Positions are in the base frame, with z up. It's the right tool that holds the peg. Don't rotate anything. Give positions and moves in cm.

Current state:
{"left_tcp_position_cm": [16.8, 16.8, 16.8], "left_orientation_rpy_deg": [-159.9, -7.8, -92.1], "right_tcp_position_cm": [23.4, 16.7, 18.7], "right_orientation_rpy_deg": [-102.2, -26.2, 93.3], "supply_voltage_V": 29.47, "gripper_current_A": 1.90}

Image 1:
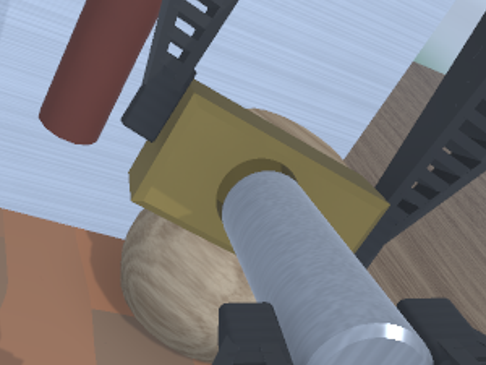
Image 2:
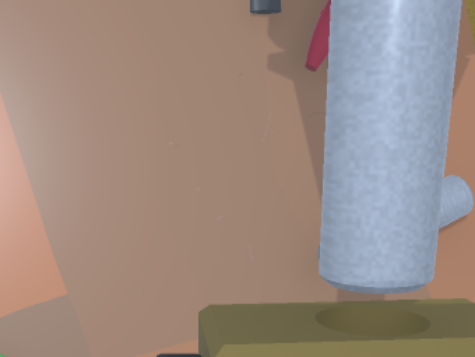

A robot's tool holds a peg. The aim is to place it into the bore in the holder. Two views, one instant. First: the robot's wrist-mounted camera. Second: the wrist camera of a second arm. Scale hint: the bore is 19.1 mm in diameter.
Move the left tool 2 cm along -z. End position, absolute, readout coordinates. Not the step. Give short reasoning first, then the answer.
Now at [16.8, 16.8, 16.8]
Move by [0.0, 0.0, -2.0]
x: 16.8 + 0.0 = 16.8
y: 16.8 + 0.0 = 16.8
z: 16.8 - 2.0 = 14.8
Answer: [16.8, 16.8, 14.8]

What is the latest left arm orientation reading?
[-159.9, -7.8, -92.1]
